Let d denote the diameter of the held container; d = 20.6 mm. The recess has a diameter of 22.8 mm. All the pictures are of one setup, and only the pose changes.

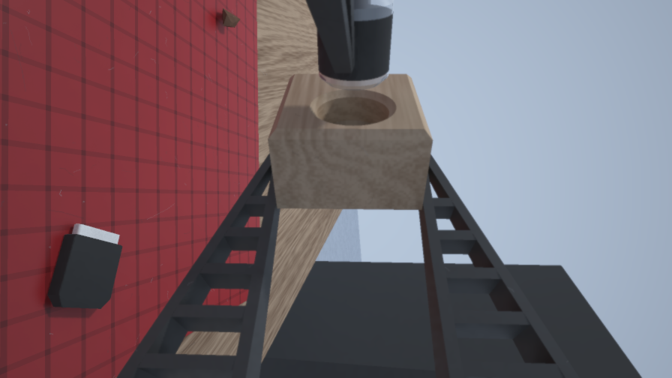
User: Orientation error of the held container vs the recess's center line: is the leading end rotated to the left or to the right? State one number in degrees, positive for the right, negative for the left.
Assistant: 0
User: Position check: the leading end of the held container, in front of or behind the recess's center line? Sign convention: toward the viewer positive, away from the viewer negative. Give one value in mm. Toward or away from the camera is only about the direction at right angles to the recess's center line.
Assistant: 0
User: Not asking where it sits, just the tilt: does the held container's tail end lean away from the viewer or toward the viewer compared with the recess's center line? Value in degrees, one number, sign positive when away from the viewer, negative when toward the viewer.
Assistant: 0
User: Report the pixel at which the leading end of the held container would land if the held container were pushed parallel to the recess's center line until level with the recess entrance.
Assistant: (353, 105)
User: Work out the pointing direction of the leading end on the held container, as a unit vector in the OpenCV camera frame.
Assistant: [0.01, 0.80, 0.60]

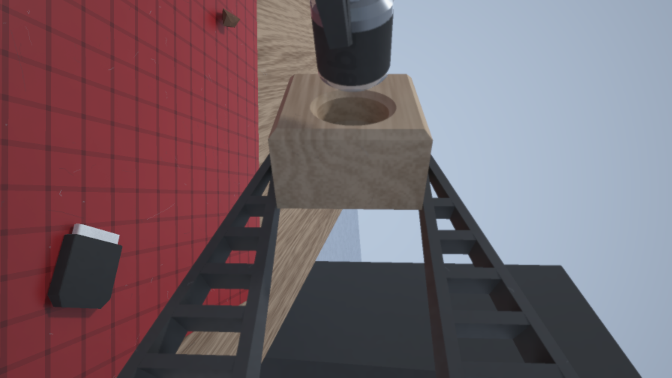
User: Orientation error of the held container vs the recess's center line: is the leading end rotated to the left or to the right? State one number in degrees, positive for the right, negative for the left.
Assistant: 2
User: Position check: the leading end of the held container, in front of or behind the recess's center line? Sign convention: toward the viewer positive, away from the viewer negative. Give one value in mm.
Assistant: 2
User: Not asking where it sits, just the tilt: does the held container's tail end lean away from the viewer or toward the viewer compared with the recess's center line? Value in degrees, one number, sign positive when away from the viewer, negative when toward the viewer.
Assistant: -16
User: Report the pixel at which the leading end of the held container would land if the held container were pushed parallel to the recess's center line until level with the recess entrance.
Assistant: (353, 108)
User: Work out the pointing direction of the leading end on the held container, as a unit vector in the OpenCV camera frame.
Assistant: [0.06, 0.60, 0.80]
